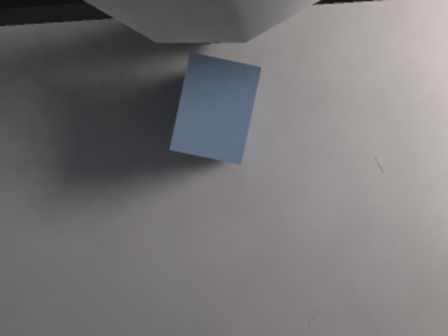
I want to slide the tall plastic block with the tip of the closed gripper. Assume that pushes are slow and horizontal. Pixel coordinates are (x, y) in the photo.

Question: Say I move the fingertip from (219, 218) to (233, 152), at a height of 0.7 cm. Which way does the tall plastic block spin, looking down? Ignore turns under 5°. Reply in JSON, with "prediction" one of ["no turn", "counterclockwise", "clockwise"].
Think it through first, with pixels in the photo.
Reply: In the photo, it goes mostly up.
The center of mass is at (215, 111).
The push's line passes right of the center of mass.
Pushing up, right of the center of mass, turns it counterclockwise.
Answer: {"prediction": "counterclockwise"}
